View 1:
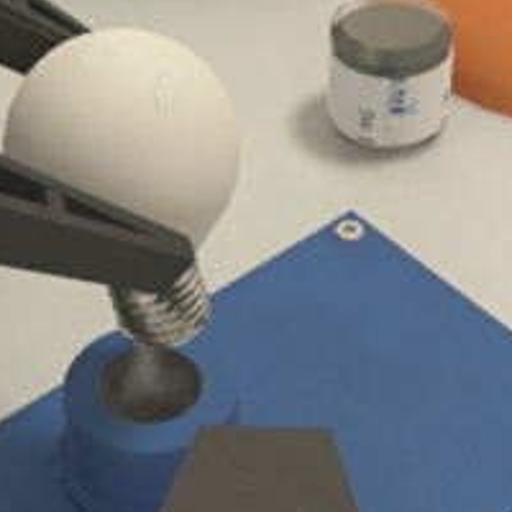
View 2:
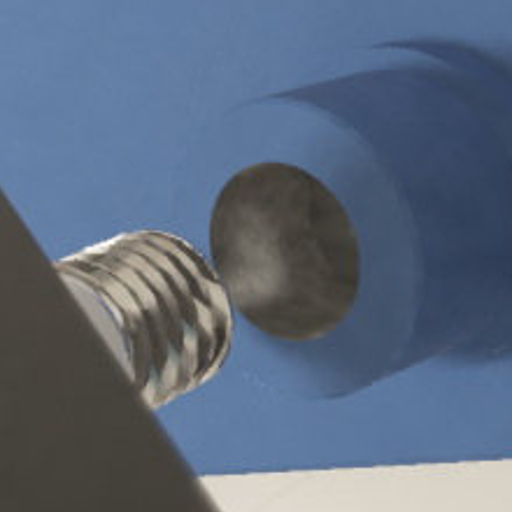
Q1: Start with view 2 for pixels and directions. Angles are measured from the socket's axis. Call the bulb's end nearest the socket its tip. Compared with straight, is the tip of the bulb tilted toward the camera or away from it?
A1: The tip is tilted 6° away from the camera.
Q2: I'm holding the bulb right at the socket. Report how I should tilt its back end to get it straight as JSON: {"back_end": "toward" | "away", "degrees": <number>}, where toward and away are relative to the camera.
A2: {"back_end": "away", "degrees": 6}
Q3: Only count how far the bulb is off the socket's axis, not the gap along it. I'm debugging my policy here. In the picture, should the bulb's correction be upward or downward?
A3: Upward
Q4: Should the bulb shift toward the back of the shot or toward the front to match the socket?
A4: Toward the front
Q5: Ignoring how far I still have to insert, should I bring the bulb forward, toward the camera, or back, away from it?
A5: I should bring it forward.
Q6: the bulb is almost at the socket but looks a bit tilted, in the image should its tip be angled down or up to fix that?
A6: its tip should be angled down.
